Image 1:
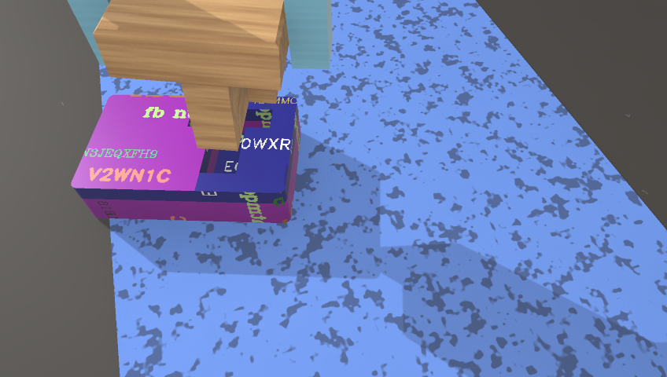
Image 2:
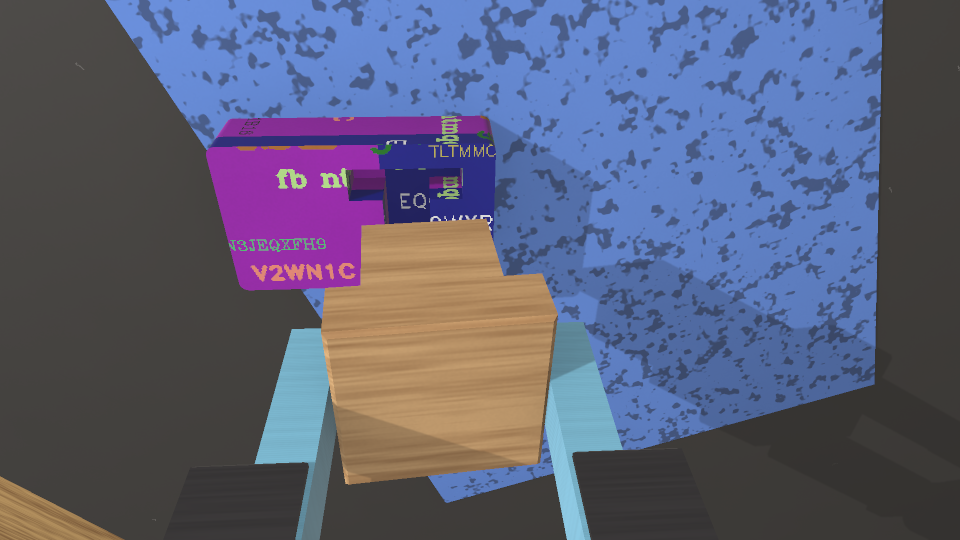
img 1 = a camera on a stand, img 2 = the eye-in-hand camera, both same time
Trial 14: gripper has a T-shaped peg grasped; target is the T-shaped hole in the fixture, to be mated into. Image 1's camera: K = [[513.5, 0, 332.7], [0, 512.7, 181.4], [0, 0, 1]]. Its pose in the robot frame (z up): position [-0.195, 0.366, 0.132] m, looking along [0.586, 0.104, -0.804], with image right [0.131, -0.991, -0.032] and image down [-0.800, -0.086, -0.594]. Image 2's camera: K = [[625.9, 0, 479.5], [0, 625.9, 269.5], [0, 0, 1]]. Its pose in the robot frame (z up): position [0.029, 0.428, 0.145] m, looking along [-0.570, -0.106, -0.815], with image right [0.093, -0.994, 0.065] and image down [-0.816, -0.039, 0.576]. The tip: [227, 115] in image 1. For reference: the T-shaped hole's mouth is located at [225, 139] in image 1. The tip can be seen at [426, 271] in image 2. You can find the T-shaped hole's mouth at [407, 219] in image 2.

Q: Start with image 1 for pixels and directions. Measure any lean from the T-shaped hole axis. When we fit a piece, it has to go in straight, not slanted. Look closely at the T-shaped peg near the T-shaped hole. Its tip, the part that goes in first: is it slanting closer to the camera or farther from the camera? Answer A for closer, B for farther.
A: B
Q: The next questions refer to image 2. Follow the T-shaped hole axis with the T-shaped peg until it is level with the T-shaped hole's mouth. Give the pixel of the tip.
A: [426, 234]
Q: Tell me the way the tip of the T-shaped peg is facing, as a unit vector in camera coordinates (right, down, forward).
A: [-0.14, -0.57, 0.81]
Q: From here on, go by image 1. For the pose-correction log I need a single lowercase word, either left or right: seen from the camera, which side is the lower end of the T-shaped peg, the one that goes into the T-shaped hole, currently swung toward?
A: left
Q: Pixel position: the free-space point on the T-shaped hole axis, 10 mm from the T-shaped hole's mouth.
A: [220, 122]
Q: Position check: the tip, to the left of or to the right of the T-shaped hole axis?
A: right
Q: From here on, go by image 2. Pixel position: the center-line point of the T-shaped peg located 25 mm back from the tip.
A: [433, 328]
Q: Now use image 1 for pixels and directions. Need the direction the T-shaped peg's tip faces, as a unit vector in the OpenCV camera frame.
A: [-0.05, 0.59, 0.80]
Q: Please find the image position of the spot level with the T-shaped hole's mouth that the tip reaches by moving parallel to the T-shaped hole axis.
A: [237, 150]
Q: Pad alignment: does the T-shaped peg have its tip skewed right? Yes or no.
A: no
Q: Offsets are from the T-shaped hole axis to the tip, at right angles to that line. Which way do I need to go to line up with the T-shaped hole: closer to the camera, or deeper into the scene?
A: Deeper into the scene.
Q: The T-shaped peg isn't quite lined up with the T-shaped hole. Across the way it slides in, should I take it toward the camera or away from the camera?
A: away
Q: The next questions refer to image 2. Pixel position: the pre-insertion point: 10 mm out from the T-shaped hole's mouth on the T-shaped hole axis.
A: [406, 236]
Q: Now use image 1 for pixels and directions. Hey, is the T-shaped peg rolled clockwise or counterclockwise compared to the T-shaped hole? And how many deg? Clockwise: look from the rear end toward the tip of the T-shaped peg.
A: 1 degree clockwise
